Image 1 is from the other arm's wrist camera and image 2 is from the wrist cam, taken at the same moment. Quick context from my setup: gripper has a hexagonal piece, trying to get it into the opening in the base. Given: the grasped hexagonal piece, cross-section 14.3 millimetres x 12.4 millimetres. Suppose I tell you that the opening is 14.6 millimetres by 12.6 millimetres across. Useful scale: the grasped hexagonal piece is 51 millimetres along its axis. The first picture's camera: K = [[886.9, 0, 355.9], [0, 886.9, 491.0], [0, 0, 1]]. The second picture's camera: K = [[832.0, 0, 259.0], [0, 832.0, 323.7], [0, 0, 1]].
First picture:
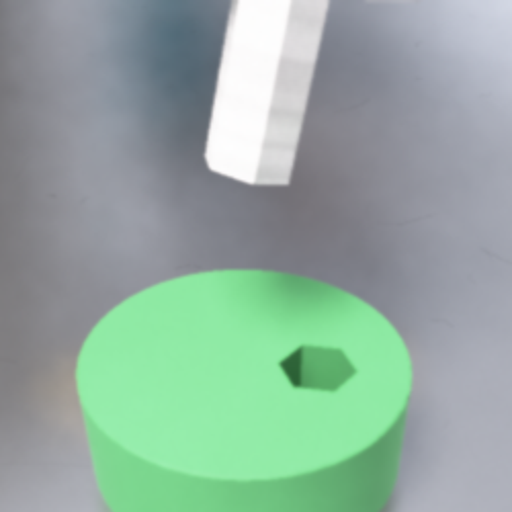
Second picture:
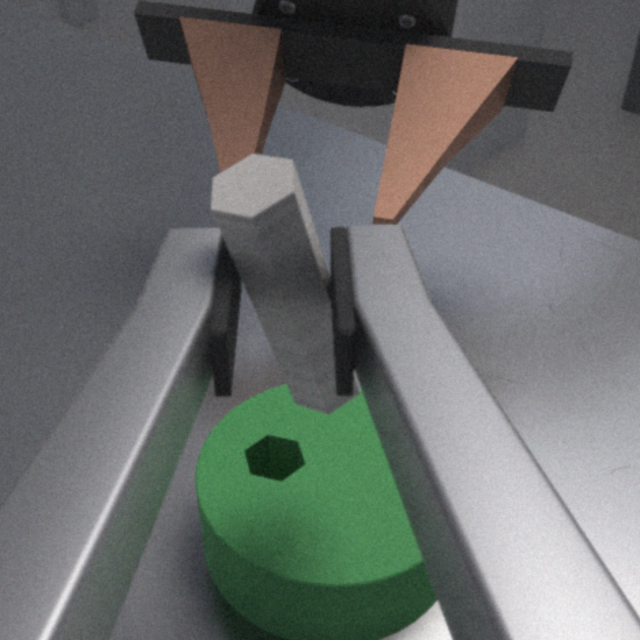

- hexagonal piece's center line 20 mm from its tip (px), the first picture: (273, 34)
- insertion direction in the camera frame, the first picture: [-0.07, 0.69, 0.72]
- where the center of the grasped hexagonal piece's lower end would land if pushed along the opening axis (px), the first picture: (249, 335)
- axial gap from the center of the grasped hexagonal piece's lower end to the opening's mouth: 32.2 mm
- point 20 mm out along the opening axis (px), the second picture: (272, 392)
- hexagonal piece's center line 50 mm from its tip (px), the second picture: (253, 186)
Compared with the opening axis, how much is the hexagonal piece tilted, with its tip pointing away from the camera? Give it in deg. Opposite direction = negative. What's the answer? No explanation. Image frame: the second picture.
+11
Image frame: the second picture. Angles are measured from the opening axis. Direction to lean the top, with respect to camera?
Away from the camera.
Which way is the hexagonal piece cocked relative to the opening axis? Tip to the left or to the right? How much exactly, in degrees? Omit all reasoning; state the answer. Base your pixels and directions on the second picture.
right, 14 degrees
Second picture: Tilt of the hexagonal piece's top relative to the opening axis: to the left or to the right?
left
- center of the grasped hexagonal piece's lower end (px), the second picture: (326, 383)
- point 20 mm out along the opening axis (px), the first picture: (322, 270)
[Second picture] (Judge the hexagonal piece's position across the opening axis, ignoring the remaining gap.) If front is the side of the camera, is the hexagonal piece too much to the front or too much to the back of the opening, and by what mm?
Too much to the front, 10.8 mm.
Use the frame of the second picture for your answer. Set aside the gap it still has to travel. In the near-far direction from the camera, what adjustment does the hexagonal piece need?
Move it farther from the camera.
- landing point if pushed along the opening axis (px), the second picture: (324, 495)
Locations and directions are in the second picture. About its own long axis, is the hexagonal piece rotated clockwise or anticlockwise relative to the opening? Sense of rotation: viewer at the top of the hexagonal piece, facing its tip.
clockwise
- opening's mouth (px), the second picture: (274, 457)
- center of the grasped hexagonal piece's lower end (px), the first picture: (246, 170)
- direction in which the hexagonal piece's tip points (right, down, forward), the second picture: [0.27, 0.63, 0.73]
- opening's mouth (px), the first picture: (317, 367)
